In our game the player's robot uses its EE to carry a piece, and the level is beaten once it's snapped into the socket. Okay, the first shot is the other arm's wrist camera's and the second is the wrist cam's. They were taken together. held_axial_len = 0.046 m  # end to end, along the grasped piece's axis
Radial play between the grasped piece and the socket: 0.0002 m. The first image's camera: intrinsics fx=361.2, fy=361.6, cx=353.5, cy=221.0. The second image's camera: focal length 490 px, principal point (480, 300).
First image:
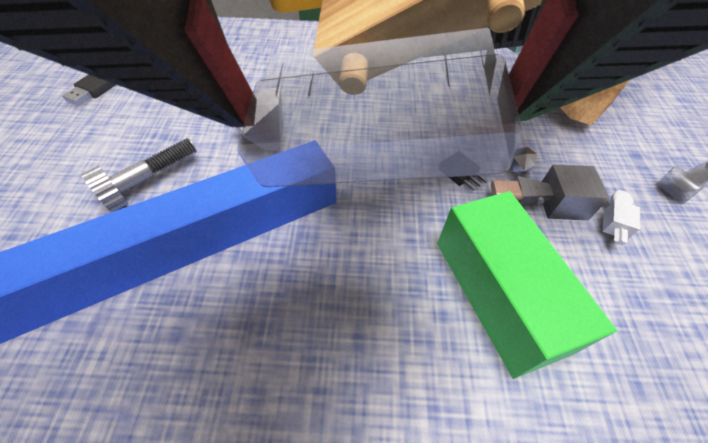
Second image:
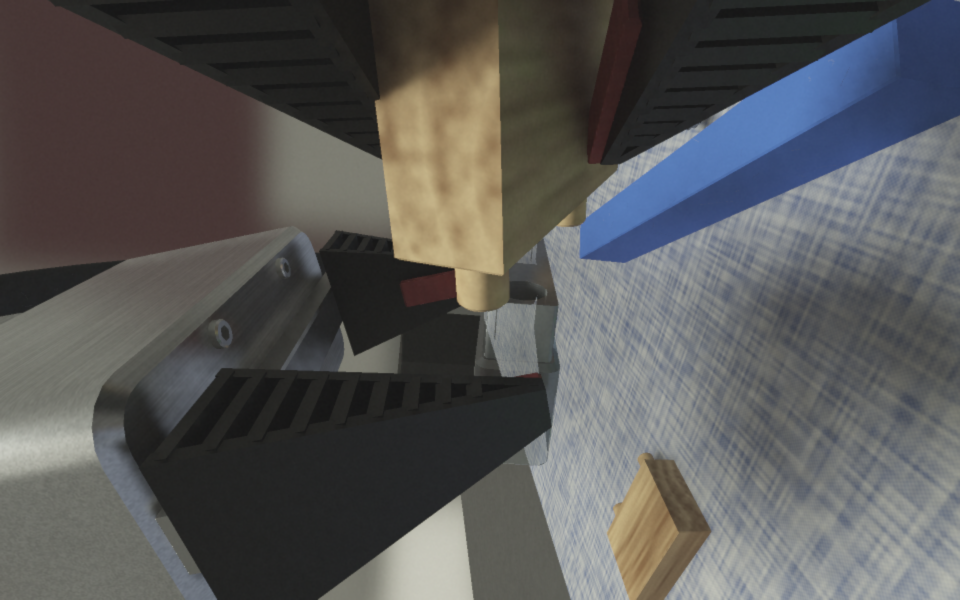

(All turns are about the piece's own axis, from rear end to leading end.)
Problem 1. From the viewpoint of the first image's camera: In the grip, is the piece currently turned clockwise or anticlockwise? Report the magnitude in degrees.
23° anticlockwise
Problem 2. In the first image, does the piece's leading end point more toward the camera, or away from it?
toward
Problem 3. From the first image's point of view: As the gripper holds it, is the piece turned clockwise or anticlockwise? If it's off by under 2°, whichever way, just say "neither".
anticlockwise
